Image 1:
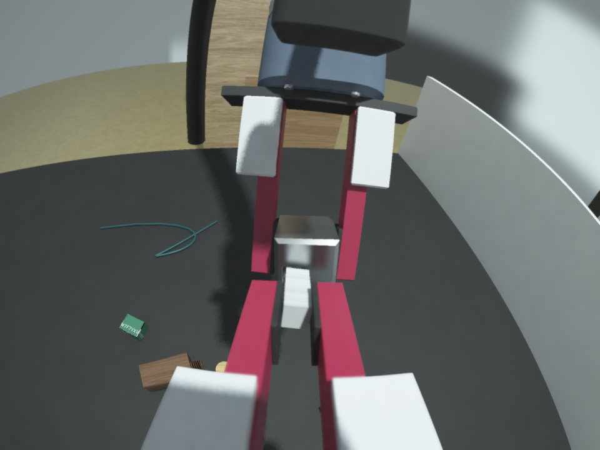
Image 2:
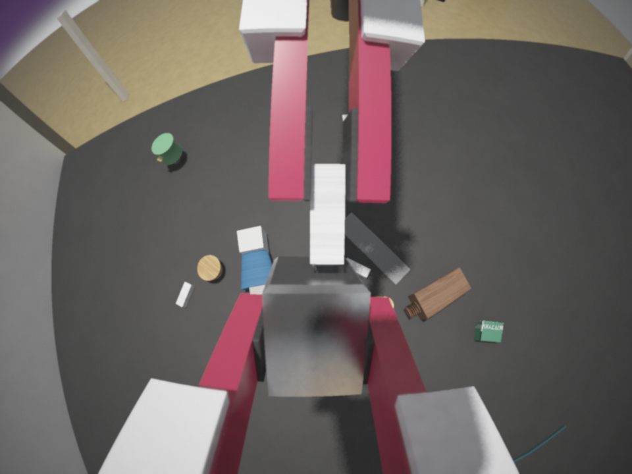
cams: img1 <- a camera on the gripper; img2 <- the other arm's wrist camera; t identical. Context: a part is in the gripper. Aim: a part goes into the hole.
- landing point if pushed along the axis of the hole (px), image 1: [296, 274]
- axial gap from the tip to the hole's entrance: 3.6 mm
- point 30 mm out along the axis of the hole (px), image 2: [332, 182]
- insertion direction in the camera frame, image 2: [-0.02, 0.99, 0.16]
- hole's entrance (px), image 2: [330, 268]
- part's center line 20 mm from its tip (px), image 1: [296, 301]
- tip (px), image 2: [327, 259]

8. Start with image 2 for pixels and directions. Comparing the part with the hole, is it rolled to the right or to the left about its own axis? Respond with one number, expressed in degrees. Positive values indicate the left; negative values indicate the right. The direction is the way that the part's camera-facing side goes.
+6

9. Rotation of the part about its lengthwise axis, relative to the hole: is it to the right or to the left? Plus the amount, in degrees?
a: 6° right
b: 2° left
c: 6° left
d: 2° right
c
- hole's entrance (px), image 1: [293, 277]
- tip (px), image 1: [296, 278]
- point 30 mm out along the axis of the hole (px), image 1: [292, 313]
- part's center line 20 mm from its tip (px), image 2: [327, 201]

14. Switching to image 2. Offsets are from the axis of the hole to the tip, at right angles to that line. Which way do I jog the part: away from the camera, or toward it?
away

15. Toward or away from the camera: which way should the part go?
Away from the camera
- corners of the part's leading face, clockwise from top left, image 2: [312, 255], [342, 256], [343, 264], [310, 263]
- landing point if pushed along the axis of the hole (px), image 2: [326, 269]

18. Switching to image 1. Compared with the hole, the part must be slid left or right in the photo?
Left

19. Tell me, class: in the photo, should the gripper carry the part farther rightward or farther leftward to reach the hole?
It should carry it farther leftward.
